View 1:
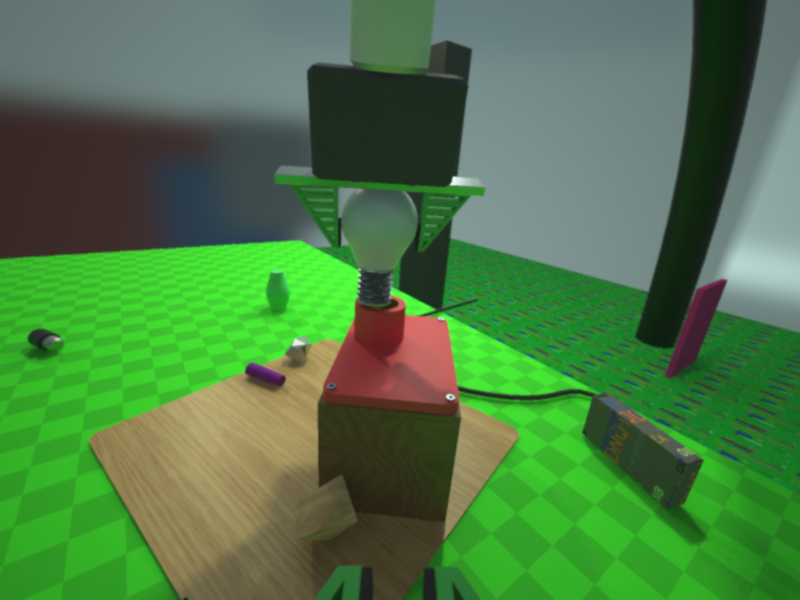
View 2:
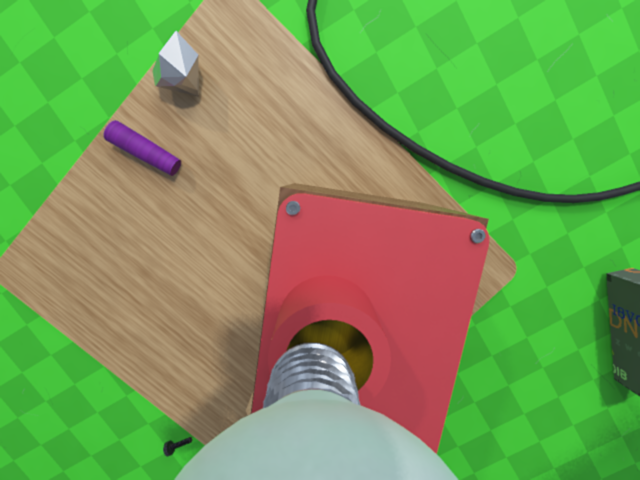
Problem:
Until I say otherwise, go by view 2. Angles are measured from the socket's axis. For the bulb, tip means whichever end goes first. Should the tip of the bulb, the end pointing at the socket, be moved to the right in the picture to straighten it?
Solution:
Yes
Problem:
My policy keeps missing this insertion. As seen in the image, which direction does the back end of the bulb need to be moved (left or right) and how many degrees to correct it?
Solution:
Left, 2 degrees
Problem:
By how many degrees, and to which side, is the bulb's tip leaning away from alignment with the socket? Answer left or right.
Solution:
2 degrees, left
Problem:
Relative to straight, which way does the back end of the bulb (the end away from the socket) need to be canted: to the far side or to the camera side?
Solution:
Far side
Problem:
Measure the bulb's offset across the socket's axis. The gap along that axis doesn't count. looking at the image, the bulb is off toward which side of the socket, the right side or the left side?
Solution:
the left side
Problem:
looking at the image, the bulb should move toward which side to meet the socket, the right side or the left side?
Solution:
the right side
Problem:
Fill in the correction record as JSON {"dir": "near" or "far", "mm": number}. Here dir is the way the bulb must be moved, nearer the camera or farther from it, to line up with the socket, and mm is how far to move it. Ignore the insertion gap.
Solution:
{"dir": "near", "mm": 5}
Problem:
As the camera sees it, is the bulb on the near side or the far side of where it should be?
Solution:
the far side
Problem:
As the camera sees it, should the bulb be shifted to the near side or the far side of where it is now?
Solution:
the near side
